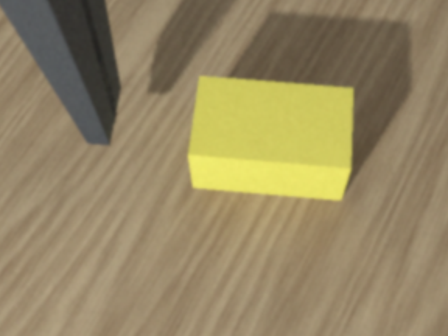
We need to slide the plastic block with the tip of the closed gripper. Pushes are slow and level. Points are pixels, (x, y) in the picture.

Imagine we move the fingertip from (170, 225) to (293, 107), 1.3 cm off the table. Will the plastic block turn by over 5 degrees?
Yes
